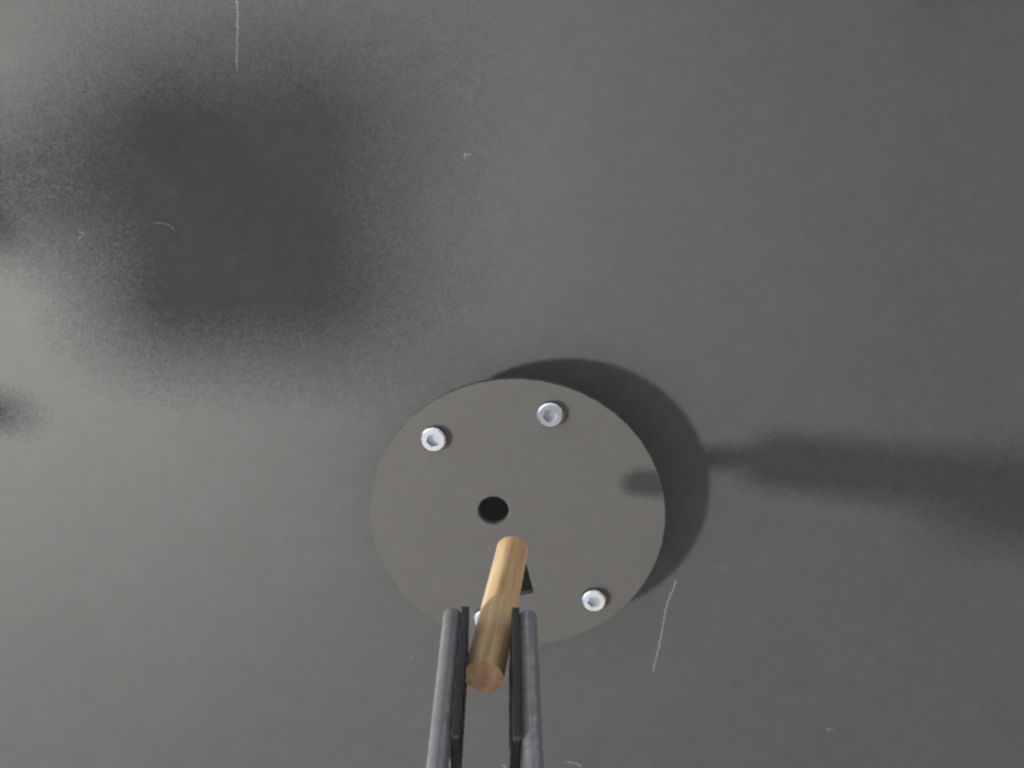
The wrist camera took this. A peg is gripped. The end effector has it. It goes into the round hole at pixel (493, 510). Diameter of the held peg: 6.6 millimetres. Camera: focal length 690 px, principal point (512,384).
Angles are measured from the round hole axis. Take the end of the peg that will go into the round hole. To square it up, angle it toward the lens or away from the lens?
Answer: Away from the lens
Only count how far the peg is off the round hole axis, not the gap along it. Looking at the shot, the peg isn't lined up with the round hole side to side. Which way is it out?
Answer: Right
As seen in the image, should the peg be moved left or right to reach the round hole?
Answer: Left
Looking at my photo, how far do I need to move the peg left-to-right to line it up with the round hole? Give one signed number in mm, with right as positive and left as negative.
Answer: -5.4 mm
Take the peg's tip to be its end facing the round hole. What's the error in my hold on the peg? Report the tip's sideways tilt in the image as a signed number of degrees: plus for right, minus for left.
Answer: 4°
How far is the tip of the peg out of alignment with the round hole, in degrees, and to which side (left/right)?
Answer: 4 degrees, right
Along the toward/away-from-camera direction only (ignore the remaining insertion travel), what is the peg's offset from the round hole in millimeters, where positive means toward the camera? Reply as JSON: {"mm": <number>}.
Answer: {"mm": 7.4}
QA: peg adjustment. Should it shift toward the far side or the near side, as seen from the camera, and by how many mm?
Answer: Far side, 7.4 mm
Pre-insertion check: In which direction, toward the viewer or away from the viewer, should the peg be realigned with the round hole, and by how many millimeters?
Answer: Away from the viewer, 7.4 mm
